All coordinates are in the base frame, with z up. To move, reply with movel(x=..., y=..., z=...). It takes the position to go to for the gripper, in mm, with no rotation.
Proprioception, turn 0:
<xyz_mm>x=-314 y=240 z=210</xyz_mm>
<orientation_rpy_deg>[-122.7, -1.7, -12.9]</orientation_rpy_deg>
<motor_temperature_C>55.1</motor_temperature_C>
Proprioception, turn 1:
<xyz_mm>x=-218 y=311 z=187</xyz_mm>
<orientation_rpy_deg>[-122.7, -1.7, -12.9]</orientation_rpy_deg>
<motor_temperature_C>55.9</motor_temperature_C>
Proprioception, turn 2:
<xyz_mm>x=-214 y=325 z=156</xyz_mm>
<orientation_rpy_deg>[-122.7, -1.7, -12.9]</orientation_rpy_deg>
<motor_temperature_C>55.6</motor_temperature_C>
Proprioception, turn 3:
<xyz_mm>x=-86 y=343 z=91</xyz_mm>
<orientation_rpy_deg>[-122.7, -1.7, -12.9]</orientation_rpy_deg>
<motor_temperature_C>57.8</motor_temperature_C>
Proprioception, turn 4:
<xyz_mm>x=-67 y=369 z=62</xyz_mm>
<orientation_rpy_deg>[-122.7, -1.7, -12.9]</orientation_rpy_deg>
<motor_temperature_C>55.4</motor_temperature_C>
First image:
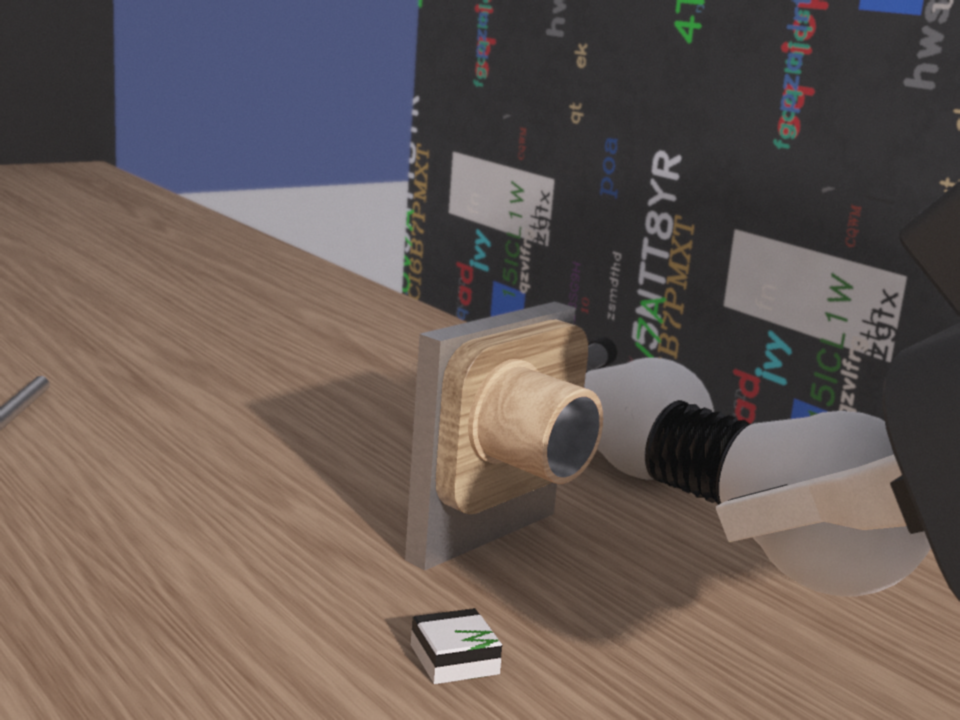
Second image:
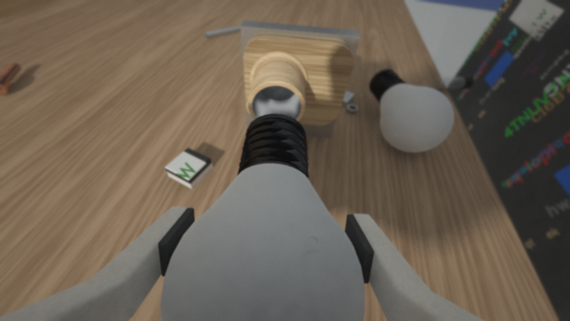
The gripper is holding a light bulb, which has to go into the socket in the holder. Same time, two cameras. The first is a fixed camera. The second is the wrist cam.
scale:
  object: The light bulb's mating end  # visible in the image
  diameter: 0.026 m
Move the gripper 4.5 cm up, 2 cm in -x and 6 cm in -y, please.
movel(x=-87, y=309, z=107)
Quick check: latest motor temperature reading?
55.4 C
